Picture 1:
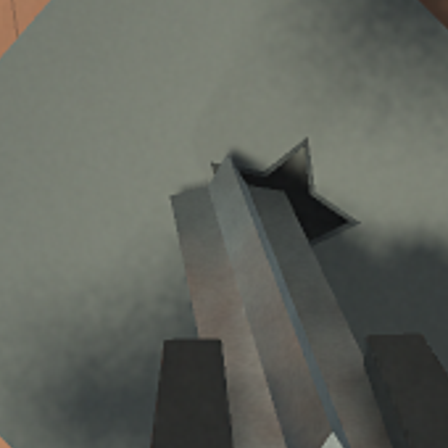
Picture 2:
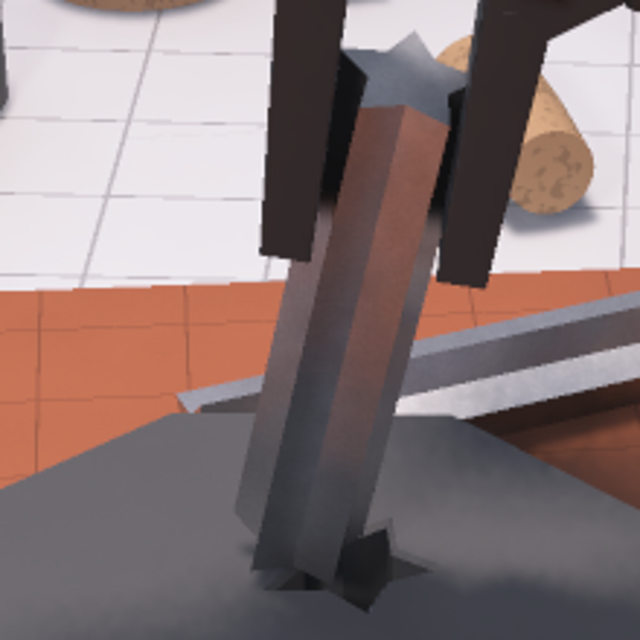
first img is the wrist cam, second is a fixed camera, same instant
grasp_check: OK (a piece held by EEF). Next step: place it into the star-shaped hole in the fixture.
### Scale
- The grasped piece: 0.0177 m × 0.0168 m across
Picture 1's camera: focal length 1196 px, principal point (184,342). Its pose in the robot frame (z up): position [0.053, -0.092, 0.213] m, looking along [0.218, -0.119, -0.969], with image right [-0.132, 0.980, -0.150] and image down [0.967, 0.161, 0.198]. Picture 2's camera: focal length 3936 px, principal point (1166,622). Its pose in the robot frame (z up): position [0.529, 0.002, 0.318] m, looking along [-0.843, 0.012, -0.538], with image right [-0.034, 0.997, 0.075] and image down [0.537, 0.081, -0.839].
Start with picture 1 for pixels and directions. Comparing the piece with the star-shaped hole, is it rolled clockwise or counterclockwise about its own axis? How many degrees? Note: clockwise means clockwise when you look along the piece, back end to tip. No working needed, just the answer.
counterclockwise, 21°
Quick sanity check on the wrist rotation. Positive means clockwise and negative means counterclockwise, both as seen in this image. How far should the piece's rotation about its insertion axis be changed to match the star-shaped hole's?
21°
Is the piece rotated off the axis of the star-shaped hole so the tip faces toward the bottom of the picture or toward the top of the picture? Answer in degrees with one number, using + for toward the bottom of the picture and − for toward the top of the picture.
-14
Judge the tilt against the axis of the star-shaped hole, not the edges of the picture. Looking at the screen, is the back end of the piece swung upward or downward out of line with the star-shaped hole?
downward
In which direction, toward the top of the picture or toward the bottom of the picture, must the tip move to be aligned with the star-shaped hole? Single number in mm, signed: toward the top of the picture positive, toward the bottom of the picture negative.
-1.1
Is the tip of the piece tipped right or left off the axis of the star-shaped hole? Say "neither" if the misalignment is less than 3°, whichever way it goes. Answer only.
left
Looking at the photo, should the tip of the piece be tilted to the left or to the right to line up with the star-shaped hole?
To the right.
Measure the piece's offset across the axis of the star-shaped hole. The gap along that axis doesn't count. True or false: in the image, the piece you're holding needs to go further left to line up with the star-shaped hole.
False
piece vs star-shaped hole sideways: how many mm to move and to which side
7.2 mm, right
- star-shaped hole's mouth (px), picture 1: (275,217)
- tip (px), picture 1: (227,211)
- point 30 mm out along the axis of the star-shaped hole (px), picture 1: (257,238)
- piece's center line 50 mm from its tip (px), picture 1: (274,355)
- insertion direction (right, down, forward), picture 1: [0.15, -0.20, 0.97]
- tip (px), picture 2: (296,538)
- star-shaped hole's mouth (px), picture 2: (350,563)
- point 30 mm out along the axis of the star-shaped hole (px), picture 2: (341,372)
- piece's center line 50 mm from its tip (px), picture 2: (360,276)
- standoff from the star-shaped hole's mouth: 3.2 mm
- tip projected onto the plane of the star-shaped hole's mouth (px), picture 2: (297,558)
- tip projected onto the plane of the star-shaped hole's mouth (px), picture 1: (229,209)
